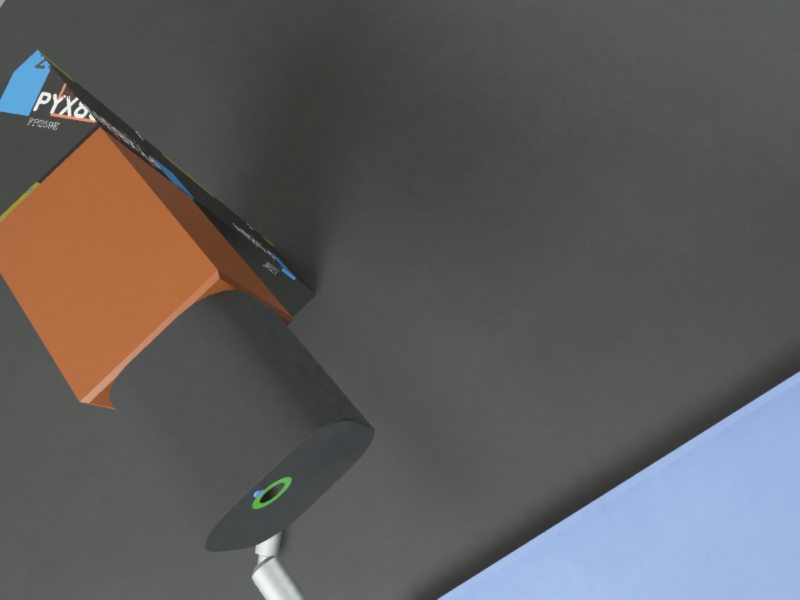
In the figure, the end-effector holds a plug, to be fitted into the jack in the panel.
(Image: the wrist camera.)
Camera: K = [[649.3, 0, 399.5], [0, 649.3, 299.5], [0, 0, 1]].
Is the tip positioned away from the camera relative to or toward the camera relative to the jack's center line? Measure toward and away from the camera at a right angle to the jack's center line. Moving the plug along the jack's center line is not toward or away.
Toward
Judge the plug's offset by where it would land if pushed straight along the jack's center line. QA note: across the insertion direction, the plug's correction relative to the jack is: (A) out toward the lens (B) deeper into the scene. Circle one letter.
B
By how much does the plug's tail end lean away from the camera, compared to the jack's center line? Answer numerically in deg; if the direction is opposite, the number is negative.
0
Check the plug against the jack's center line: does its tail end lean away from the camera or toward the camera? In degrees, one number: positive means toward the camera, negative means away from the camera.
0
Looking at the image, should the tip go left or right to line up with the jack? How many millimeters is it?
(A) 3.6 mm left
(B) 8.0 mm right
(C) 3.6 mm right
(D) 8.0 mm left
B
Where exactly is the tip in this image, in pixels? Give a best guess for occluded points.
[263, 563]
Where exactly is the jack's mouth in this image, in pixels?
[272, 492]
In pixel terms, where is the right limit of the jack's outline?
[284, 483]
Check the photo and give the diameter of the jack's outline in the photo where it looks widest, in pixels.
31 px
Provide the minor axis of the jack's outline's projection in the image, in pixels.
9 px
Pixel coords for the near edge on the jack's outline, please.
[269, 488]
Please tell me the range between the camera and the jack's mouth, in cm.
13.2 cm
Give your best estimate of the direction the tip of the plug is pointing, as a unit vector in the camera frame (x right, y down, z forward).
[-0.64, -0.66, 0.40]
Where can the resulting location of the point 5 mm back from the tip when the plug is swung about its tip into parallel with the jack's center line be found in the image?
[280, 588]
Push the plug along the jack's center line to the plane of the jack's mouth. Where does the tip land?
[225, 507]
